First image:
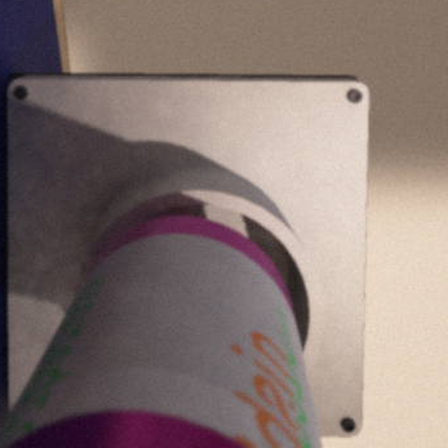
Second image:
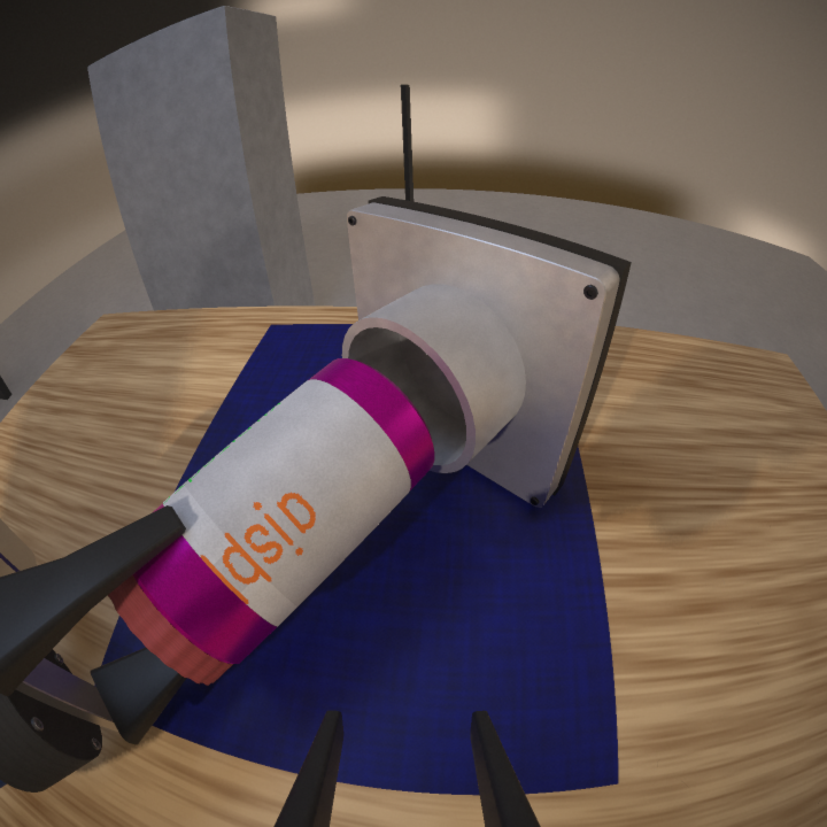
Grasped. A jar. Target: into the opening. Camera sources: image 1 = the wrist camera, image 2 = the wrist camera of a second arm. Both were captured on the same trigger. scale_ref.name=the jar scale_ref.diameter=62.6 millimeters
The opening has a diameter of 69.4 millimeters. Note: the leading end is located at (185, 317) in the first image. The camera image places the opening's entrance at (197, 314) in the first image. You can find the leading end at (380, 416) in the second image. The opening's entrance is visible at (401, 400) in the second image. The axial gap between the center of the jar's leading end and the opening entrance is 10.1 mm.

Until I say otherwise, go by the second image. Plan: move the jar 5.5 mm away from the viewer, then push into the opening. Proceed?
Not yet. That move goes the wrong way. Tilt the jar's rear end 5° toward the top of the picture and 3° toward the viewer, pivoting on its leading end. Shift the jar 5.5 mm toward the viewer. Then guide it straight in.
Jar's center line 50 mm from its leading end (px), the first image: (168, 429)
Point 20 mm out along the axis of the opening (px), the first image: (201, 346)
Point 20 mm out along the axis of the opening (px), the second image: (368, 425)
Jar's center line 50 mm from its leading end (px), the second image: (295, 494)
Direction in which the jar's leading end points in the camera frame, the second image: [0.64, -0.61, 0.47]
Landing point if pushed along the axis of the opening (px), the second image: (396, 404)
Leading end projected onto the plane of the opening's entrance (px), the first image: (184, 302)
